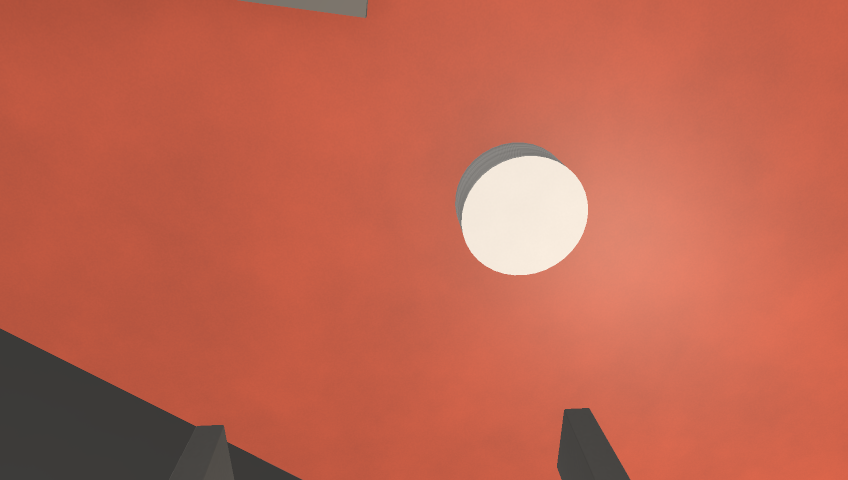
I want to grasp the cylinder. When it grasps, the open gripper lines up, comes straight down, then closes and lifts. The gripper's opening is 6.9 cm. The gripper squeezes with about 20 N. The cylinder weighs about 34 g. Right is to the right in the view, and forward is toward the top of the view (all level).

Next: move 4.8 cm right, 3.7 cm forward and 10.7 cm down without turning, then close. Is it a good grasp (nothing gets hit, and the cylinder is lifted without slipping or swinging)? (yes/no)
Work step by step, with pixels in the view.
Open fingertips: [427, 148] and [613, 145]
Their height above the table: 1.5 cm
Way in: clear.
The fingers overlap it by 0.6 cm from their tips.
They only catch its edge, so the first finger pushes it aside.
Answer: no

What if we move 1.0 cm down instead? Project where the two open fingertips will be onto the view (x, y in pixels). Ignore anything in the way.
[241, 421] and [547, 407]

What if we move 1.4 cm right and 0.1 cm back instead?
[298, 456] and [623, 440]
